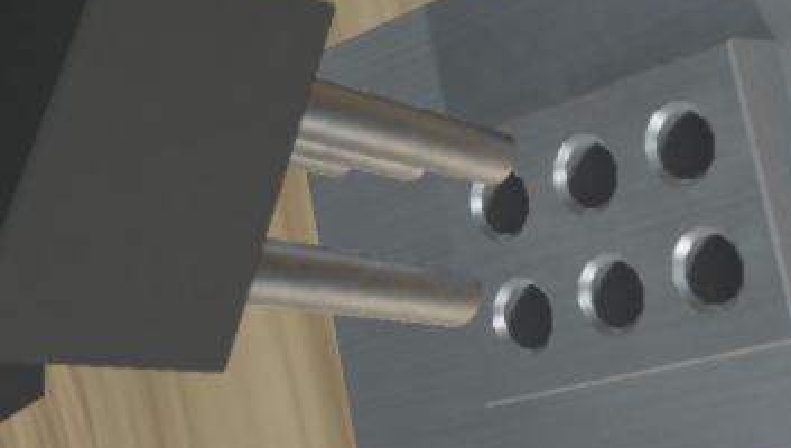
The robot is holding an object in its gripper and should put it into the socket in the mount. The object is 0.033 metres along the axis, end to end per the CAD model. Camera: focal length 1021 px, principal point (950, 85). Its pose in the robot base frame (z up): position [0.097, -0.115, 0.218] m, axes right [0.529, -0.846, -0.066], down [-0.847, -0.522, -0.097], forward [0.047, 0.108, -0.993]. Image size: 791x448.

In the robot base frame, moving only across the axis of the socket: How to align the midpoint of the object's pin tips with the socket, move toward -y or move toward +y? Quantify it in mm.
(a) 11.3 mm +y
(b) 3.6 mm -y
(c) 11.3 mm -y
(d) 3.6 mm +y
c

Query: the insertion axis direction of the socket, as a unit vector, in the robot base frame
[0.26, -0.25, -0.93]

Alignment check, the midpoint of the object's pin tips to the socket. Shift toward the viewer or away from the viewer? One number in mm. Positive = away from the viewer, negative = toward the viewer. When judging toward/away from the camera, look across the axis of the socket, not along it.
-11.8

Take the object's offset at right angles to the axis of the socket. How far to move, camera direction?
11.8 mm toward the camera.

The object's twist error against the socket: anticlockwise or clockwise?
The twist error is clockwise.

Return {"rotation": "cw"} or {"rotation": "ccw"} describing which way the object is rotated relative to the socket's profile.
{"rotation": "cw"}

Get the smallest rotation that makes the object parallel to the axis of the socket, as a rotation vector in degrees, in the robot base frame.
[13, -10, 6]

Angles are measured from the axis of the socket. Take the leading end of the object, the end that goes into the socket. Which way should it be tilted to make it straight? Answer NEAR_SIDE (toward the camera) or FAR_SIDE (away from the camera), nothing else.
FAR_SIDE

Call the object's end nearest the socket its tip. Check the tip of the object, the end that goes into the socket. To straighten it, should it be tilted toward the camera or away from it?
Away from it

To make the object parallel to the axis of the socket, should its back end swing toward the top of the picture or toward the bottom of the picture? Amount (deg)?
18 deg down

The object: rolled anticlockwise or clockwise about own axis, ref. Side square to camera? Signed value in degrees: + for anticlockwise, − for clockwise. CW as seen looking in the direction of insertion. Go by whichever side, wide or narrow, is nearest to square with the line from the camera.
3
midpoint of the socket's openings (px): (598, 234)
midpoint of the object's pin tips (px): (398, 220)
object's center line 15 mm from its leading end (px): (223, 186)
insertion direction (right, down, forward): [0.41, 0.00, 0.91]
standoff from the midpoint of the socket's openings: 12.2 mm
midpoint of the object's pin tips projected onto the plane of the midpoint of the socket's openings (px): (505, 205)
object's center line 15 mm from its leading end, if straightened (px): (226, 243)
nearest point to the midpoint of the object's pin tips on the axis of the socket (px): (496, 253)
